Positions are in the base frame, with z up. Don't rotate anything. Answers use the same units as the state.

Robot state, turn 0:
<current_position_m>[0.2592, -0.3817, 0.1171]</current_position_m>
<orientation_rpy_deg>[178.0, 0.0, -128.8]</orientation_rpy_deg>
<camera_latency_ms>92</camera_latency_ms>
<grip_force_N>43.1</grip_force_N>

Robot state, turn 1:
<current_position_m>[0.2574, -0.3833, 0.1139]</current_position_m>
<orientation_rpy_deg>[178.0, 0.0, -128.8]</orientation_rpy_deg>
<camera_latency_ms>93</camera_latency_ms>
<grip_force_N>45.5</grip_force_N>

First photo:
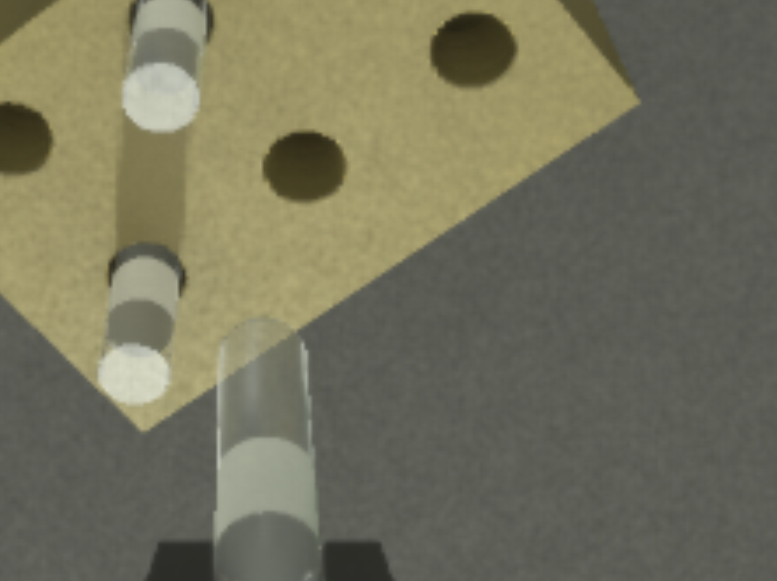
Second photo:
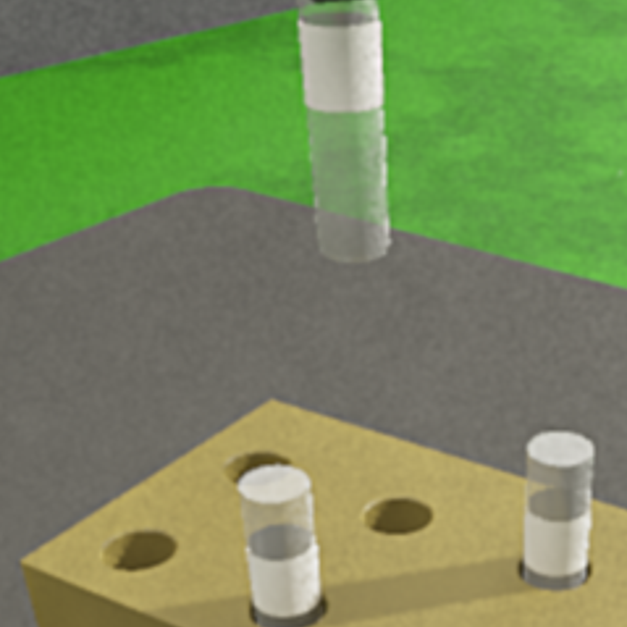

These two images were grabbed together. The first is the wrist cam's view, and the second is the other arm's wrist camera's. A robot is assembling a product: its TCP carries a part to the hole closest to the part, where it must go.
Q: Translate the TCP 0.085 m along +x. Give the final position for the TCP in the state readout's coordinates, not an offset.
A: [0.3424, -0.3833, 0.1139]
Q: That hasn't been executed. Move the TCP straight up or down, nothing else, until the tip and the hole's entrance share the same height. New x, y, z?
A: [0.2574, -0.3833, 0.0722]
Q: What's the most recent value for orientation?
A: [178.0, 0.0, -128.8]
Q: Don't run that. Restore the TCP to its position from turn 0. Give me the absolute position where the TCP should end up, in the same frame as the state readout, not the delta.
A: [0.2592, -0.3817, 0.1171]
